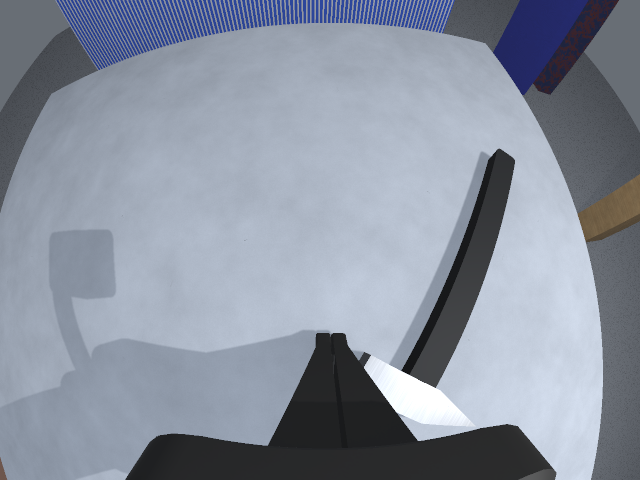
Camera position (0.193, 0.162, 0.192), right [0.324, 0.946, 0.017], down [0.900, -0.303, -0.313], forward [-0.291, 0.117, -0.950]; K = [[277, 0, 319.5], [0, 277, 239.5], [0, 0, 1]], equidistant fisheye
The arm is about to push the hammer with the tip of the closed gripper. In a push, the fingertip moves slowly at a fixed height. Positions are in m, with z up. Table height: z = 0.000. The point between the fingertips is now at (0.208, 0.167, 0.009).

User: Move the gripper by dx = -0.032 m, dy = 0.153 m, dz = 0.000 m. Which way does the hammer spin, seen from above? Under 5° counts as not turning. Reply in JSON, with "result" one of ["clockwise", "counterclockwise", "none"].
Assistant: {"result": "clockwise"}
